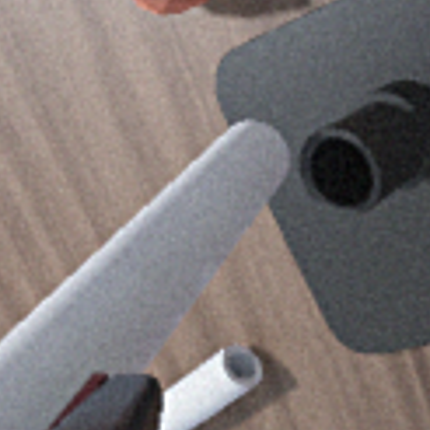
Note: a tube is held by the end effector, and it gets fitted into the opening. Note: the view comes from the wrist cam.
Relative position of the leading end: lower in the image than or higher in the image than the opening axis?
higher
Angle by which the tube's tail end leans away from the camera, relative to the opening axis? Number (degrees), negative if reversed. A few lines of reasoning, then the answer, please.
If it were straight, the tube would be seen about 39° from end-on
It's seen about 22° from end-on
Its tail end leans 39 - 22 = 17° nearer to the camera, so its leading end points further from the camera
=> -17
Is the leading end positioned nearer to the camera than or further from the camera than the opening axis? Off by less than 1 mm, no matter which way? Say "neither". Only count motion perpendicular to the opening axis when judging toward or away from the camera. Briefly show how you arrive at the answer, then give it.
Leading end at (255, 155), opening at (339, 174)
Gap along the axis ≈ 2.5 mm
Pushed straight in, it lands at (262, 152)
Its miss has a component of 54.9 px further from the camera
Scale that way ≈ 3.83 px/mm
Offset = 54.9 / 3.83 = 14.3 mm
=> further
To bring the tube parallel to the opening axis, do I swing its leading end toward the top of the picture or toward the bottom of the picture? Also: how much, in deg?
down, 8°
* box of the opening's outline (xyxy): [308, 138, 370, 208]
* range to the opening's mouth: 18.6 cm
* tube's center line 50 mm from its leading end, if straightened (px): (85, 243)
